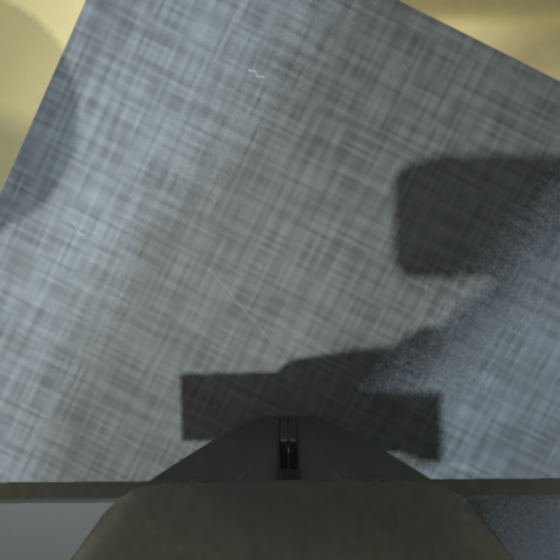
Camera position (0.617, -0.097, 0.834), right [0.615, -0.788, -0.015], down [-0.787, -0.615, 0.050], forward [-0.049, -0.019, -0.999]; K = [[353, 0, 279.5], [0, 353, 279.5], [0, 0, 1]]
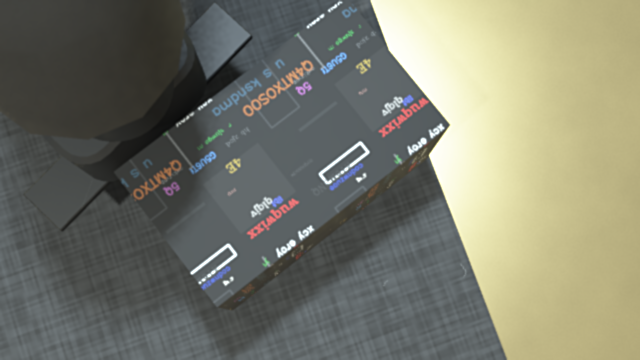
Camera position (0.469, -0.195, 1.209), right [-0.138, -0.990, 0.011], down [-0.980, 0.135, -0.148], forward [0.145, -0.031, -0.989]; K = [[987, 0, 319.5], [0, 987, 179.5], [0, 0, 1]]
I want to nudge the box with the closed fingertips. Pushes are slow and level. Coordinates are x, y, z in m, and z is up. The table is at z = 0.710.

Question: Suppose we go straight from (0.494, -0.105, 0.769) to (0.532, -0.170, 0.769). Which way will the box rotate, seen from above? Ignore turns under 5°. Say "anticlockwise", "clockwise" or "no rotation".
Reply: no rotation

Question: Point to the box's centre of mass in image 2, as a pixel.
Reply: (285, 164)
